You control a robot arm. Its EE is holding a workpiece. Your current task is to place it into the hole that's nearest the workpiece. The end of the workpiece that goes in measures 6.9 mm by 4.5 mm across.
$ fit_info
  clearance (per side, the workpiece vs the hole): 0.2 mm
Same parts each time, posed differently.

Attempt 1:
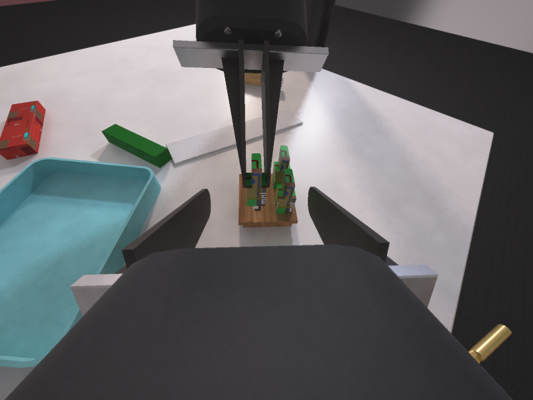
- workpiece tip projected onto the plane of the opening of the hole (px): (255, 211)
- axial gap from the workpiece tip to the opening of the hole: 7.4 mm

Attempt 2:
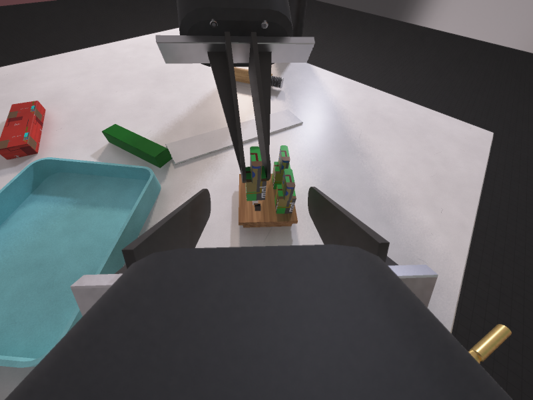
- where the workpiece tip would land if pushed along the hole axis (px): (254, 209)
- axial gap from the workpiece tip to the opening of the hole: 10.9 mm

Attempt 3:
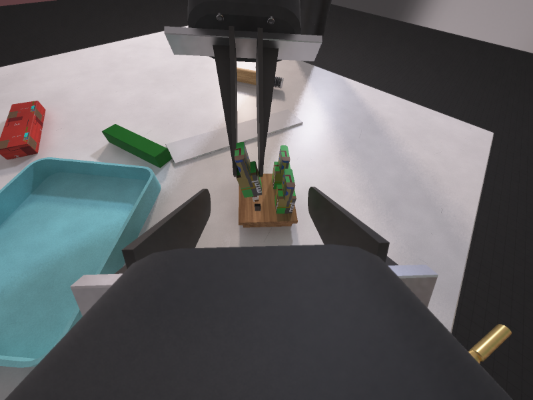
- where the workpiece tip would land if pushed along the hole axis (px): (256, 206)
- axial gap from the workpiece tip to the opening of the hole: 11.4 mm
